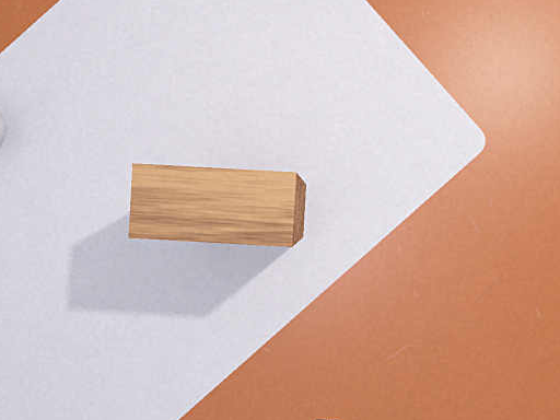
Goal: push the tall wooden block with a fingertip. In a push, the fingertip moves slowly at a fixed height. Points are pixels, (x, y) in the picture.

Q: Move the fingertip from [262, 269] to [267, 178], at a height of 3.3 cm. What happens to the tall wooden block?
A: It slides, and turns counterclockwise by about 45° (seen from above).
